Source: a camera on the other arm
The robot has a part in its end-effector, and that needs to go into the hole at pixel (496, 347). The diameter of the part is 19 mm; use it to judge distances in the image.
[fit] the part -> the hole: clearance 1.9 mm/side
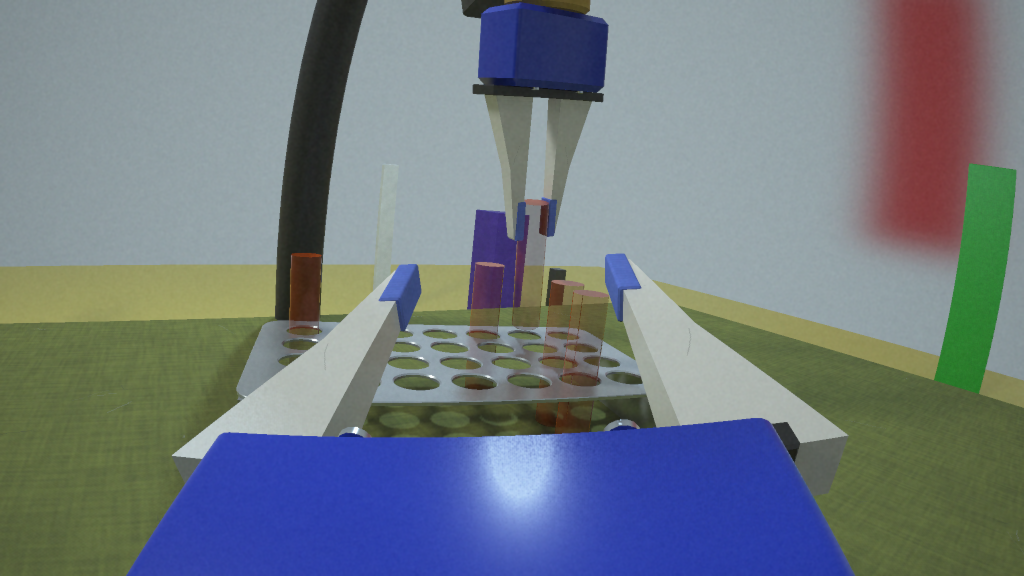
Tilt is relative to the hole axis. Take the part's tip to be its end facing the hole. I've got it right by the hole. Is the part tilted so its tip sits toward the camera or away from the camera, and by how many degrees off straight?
Tip away from the camera, 11°

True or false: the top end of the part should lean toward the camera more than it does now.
False

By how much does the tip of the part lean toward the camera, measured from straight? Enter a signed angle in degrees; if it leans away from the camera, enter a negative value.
-11°

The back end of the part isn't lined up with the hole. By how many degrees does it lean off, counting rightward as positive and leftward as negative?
-2°

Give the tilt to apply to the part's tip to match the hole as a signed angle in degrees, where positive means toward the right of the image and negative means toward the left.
-2°

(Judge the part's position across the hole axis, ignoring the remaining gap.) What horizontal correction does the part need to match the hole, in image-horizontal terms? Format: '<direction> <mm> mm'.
left 17.6 mm

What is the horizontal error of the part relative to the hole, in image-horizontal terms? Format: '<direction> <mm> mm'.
right 17.6 mm

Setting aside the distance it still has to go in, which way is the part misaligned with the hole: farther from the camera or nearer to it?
Farther

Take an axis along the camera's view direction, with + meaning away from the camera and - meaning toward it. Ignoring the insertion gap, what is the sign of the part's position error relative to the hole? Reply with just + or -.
+

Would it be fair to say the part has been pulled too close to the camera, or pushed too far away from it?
pushed
